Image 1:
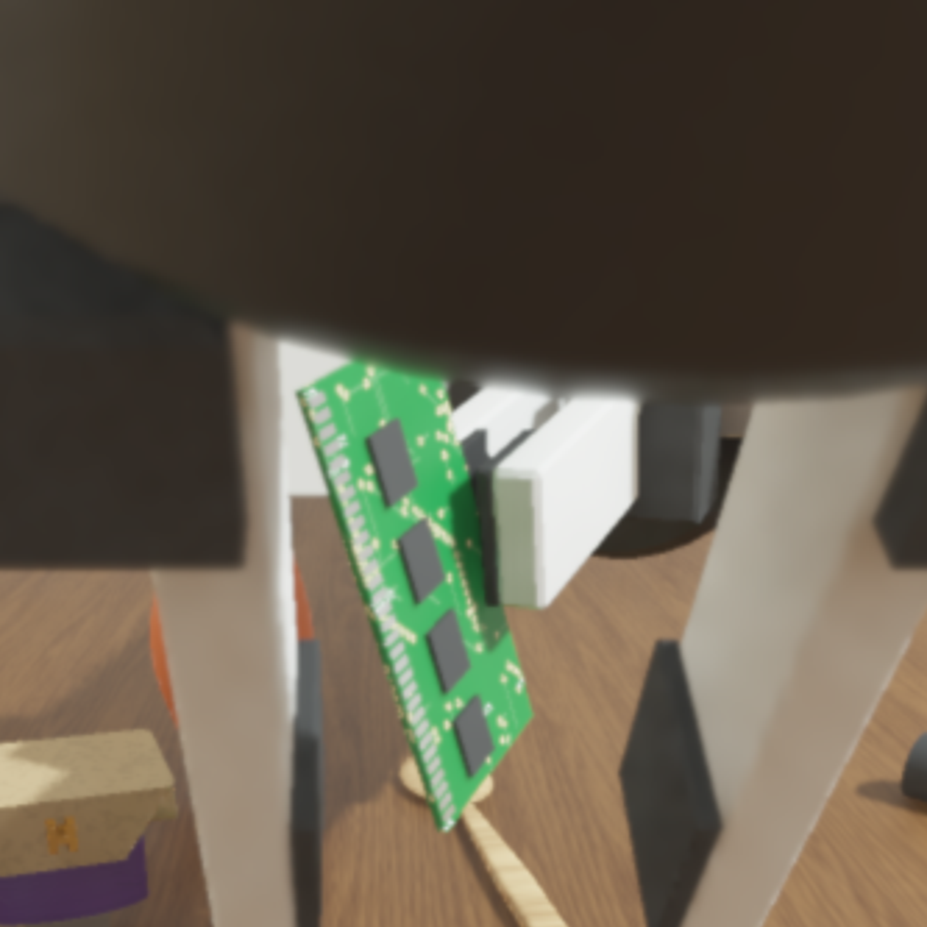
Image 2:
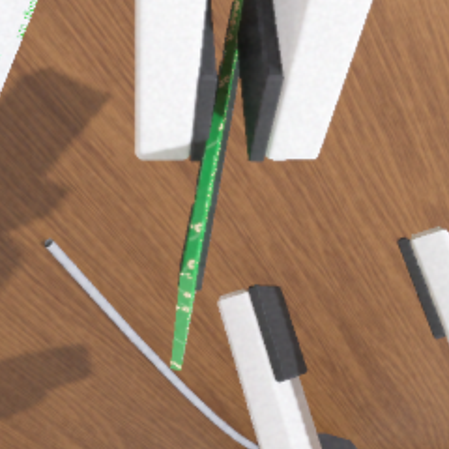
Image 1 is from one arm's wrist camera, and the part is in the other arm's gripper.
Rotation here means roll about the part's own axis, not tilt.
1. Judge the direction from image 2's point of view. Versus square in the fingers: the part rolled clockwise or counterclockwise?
Clockwise
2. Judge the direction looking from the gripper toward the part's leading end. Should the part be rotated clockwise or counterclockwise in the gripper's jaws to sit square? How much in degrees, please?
13° counterclockwise
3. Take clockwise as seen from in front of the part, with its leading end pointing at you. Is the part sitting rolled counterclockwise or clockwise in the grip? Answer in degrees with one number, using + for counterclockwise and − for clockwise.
13
